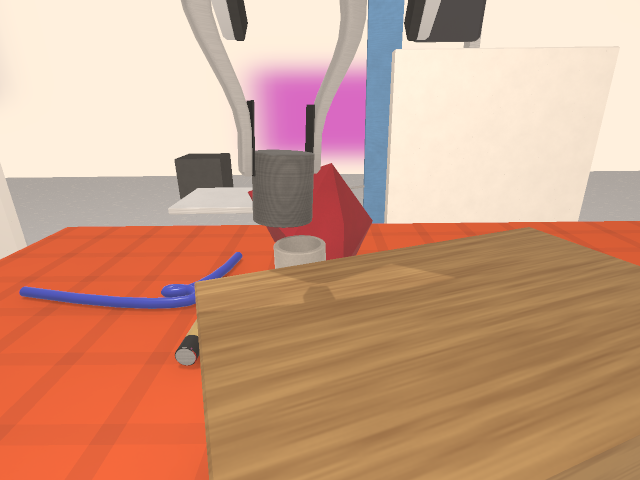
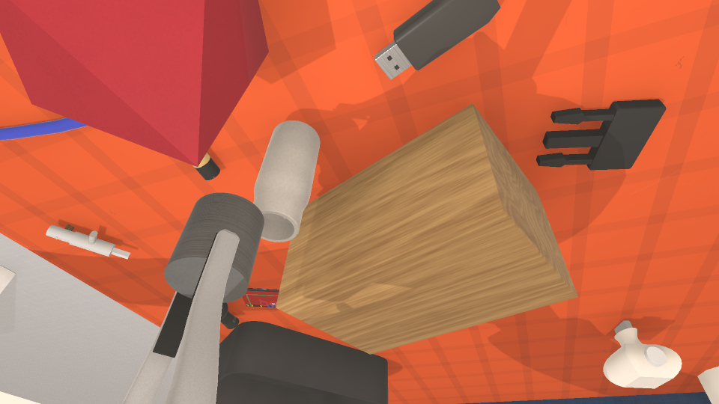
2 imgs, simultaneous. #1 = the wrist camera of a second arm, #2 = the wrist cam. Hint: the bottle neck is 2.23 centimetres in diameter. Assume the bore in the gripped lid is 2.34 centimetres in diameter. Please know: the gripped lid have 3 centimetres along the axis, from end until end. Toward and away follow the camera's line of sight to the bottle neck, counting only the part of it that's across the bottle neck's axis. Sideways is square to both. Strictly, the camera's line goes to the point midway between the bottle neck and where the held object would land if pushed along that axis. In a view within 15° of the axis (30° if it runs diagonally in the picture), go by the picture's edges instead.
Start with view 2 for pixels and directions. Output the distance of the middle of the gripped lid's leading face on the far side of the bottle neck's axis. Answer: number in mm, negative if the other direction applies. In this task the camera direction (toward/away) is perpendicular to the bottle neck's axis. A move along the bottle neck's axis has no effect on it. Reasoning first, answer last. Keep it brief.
View 2: leading end at (229, 217), bottle neck at (273, 227)
View 1: leading end at (282, 219), bottle neck at (299, 243)
Let g be the gap along the axis, d the offset away from view 2's camera, and s the offset to the right in view 2
s ≈ -17.9 mm
In view 2 it looks 0.0 mm out along the axis: 0.8 g + 0.6 d + 0.04 s = 0.0
In view 1 it looks 11.7 mm out along the axis: 0.93 g - 0.25 d - 0.27 s = 11.7
Solving: g = 5.7 mm, d = -6.4 mm
So: -6.4

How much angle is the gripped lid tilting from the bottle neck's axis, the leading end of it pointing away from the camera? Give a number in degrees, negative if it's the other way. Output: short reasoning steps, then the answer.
If it were straight, the gripped lid would be seen about 53° from end-on
It's seen about 50° from end-on
Its tail end leans 53 - 50 = 3° towards the camera, so its leading end points away from the camera
So: 3

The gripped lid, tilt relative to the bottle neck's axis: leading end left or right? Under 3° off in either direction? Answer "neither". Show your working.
Leading end at (229, 217)
10 mm back along its center line: (223, 236)
If it were straight, that would be at (222, 237)
The difference has a component of 0.5 px right
At about 2.76 px/mm, that's 0.5 / 2.76 = 0.2 mm
Its tail end leans asin(0.2 / 10) = 1° that way, so its leading end points left
So: neither

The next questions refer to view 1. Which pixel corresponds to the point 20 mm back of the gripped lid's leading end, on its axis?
(283, 176)

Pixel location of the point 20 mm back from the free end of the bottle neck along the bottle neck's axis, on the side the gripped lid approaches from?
(297, 198)

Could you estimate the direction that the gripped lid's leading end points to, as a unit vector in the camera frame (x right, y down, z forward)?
[-0.05, 0.95, 0.31]

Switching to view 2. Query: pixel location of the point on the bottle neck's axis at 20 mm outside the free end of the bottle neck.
(262, 266)

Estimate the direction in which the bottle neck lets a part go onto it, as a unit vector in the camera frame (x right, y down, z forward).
[0.05, -0.73, 0.68]

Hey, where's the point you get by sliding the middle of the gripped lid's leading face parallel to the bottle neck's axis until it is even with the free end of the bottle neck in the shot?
(233, 206)

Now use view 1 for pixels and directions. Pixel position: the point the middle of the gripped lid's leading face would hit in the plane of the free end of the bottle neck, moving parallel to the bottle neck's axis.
(283, 230)

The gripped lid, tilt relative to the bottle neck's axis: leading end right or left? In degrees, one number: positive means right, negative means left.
-3
